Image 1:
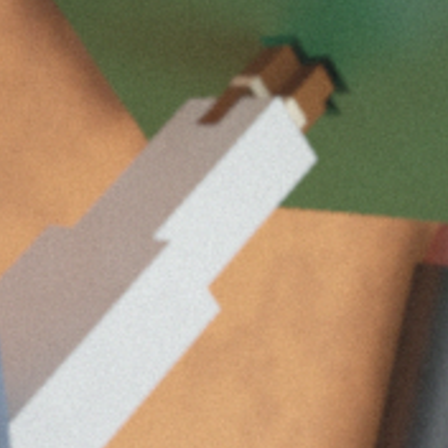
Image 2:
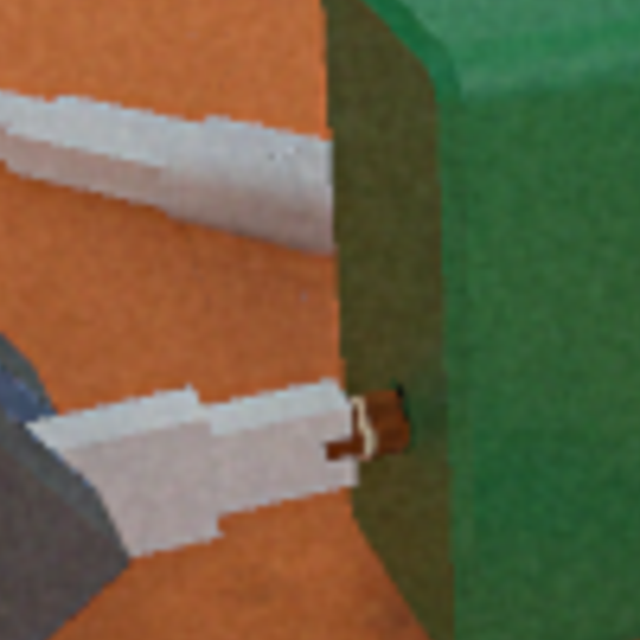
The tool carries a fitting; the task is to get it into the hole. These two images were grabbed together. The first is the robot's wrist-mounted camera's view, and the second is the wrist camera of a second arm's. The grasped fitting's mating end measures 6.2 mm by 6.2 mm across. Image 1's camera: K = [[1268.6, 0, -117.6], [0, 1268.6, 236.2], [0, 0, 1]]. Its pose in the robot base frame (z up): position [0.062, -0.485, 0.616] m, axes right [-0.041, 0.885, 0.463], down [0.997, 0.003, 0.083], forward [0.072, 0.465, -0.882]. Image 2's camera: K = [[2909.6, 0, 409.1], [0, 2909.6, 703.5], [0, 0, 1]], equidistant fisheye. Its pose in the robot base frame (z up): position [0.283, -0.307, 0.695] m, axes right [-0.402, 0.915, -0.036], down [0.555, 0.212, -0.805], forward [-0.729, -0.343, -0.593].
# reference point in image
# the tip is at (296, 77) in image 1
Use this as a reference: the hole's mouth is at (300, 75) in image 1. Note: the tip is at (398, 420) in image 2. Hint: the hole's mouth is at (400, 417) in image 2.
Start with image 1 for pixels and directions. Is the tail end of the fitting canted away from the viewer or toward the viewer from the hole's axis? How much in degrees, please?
0 degrees
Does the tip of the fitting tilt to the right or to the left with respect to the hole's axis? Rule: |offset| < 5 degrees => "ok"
ok
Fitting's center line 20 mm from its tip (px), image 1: (131, 261)
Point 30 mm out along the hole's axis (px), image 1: (44, 360)
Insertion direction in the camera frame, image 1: [0.67, -0.68, 0.29]
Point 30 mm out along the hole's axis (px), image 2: (111, 479)
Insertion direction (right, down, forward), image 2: [0.94, -0.23, 0.25]
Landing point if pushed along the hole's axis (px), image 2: (400, 419)
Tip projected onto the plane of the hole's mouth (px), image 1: (297, 75)
